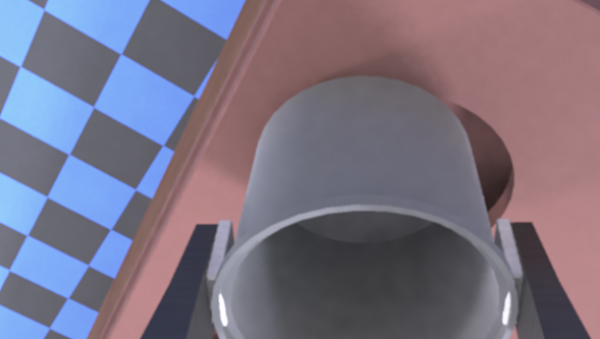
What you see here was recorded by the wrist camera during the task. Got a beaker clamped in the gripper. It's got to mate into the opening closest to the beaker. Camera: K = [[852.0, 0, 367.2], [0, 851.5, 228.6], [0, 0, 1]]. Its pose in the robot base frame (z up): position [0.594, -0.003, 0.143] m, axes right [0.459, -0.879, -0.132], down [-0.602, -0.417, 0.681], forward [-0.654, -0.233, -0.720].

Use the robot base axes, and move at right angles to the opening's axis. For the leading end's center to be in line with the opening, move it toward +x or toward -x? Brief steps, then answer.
Move to the right ≈ 6.7 mm, along [0.43, -0.90, -0.08]
Move away from the viewer ≈ 5.0 mm, along [-0.90, -0.43, -0.04]
x: 6.7 × 0.43 + 5.0 × -0.9 = -1.6 mm
=> -x
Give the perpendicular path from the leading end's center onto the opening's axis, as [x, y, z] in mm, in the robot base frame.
[-1.7, -8.2, -0.7]
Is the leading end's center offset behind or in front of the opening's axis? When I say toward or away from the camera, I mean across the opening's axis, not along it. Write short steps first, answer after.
Leading end at [364, 166], opening at [400, 184]
Gap along the axis ≈ 1.5 mm
Pushed straight in, it lands at [364, 161]
Its miss has a component of 20.8 px toward the viewer
Scale that way ≈ 4.11 px/mm
Offset = 20.8 / 4.11 = 5.1 mm
=> In front
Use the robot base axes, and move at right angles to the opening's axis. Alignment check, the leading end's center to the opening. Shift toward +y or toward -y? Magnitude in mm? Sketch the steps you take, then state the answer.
Move to the right ≈ 6.7 mm, along [0.43, -0.90, -0.08]
Move away from the viewer ≈ 5.0 mm, along [-0.90, -0.43, -0.04]
y: 6.7 × -0.9 + 5.0 × -0.43 = -8.2 mm
=> -y, 8.2 mm
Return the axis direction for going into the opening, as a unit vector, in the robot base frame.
[0.00, 0.09, -1.00]
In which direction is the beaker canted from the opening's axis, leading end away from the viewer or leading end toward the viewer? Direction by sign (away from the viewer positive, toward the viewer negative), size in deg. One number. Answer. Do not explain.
2
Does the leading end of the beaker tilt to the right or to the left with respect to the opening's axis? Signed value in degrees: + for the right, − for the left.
-3
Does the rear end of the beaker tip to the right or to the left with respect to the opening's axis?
Right
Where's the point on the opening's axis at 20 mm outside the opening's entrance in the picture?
[396, 265]
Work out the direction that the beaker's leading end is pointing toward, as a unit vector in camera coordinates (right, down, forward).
[-0.01, -0.69, 0.72]
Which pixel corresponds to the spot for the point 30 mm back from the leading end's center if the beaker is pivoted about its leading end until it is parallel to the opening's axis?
[352, 296]
